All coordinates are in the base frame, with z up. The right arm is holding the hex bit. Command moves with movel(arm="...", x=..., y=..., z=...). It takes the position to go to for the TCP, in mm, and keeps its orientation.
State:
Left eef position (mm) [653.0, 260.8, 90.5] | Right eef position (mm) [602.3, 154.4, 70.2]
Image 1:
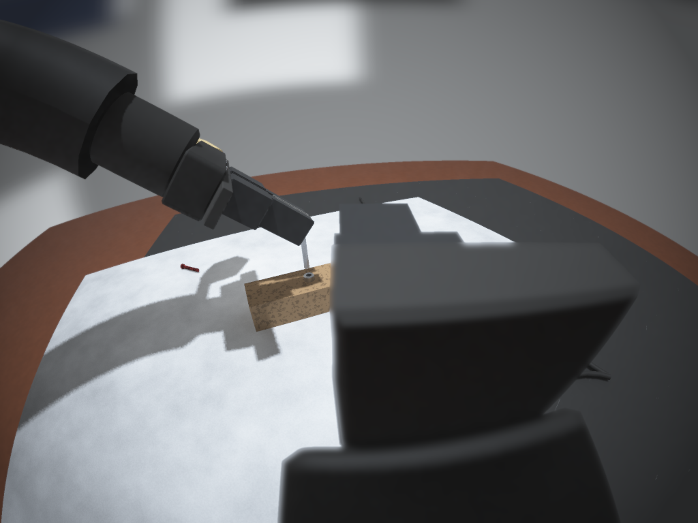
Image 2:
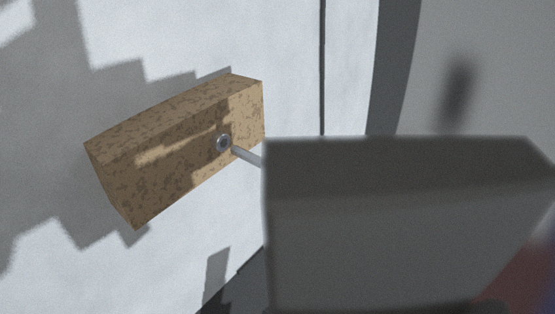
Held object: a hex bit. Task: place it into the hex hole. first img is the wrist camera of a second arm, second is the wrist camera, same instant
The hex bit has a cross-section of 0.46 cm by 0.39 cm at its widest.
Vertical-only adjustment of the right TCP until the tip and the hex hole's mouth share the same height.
movel(arm="right", x=602.3, y=154.4, z=63.3)
